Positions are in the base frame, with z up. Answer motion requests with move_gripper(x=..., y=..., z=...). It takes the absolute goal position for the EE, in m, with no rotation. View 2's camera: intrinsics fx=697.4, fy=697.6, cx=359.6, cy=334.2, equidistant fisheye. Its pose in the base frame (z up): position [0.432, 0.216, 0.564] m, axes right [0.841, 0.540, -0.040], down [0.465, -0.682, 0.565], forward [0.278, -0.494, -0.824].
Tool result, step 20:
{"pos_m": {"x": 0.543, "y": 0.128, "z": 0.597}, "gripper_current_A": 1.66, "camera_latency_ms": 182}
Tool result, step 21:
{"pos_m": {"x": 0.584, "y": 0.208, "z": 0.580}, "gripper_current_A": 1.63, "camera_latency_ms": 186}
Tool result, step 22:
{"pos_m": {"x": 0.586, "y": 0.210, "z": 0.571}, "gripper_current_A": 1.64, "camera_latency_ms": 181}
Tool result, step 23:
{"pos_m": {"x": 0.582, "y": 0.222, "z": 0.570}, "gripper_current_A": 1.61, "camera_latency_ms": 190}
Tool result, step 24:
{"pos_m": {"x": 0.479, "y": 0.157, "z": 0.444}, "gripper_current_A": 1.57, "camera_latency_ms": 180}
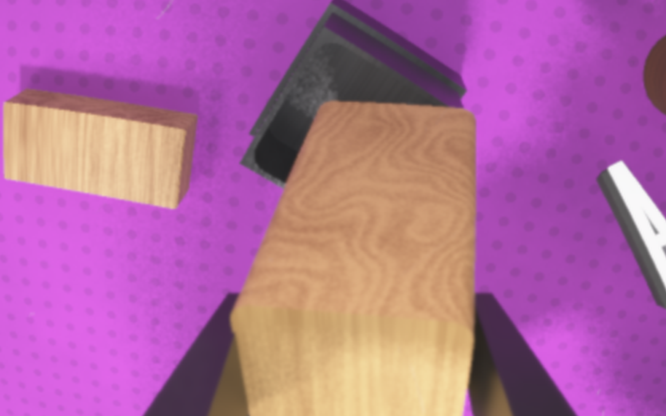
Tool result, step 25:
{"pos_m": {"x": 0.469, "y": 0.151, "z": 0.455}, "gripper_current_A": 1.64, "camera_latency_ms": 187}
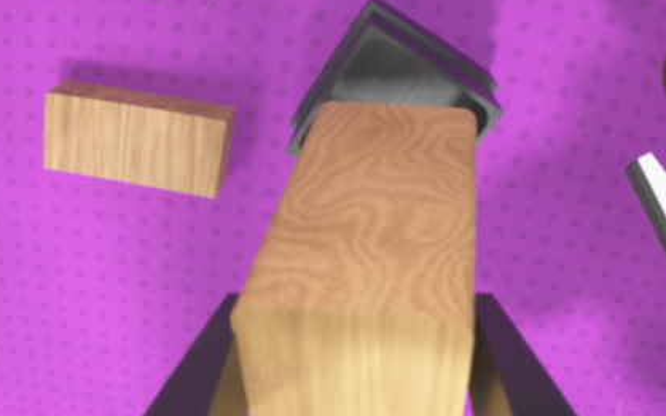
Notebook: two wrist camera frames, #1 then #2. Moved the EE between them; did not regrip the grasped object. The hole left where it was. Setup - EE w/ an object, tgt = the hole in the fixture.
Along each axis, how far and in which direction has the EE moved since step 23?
{"x": -0.113, "y": -0.071, "z": -0.115}
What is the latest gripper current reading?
1.64 A
